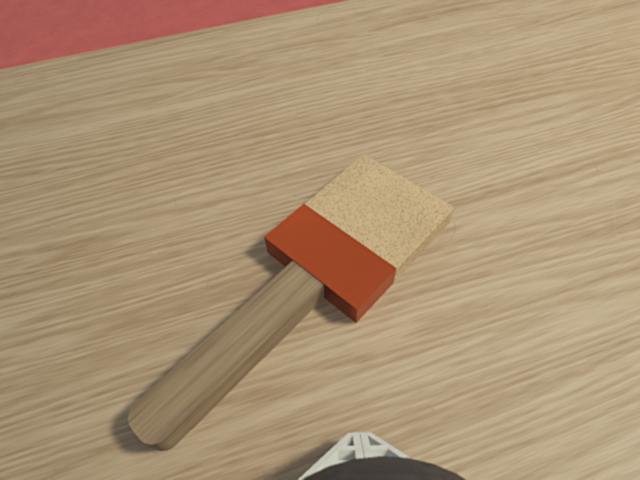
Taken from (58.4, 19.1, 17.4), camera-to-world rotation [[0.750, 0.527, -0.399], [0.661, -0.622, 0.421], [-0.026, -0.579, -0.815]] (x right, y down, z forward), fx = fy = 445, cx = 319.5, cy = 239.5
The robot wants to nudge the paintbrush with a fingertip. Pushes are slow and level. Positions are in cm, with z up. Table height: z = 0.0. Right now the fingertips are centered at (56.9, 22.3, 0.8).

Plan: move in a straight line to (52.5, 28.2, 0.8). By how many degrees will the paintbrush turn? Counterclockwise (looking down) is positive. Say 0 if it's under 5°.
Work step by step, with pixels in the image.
The push goes from (359, 438) to (365, 260).
In the image, it goes mostly up.
The center of mass is at (321, 266).
The push's line passes right of the center of mass.
Pushing up, right of the center of mass, turns it counterclockwise.
Answer: 14
